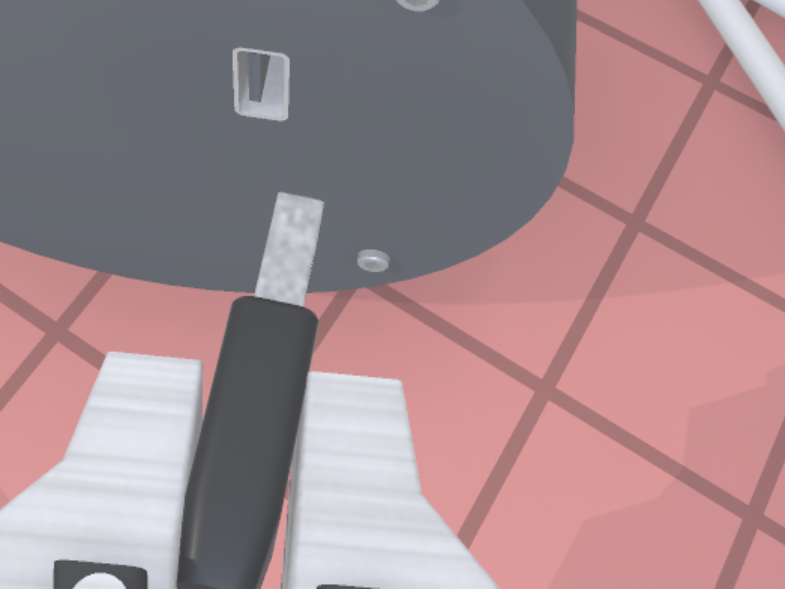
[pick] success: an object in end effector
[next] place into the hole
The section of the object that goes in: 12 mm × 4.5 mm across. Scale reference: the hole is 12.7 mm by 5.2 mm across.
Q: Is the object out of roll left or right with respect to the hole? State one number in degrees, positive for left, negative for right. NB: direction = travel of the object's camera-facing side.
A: -3
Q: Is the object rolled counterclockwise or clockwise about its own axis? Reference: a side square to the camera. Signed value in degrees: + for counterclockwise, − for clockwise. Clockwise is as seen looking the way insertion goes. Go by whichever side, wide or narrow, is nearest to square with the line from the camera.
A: 2
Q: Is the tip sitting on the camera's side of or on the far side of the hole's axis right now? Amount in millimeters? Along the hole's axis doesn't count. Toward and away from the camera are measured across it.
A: Camera's side, 4.5 mm
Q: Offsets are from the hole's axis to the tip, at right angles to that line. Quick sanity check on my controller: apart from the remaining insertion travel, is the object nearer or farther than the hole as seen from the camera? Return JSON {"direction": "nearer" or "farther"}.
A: {"direction": "nearer"}
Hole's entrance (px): (261, 85)
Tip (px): (297, 222)
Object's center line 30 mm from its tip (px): (228, 538)
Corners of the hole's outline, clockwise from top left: (237, 49), (284, 56), (283, 118), (239, 112)
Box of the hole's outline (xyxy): [237, 49, 284, 118]
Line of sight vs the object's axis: 64°
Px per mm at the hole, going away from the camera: 4.8
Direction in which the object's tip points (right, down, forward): [0.17, -0.79, 0.59]
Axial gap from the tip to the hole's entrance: 17.8 mm
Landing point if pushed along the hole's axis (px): (323, 74)
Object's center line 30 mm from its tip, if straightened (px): (241, 540)
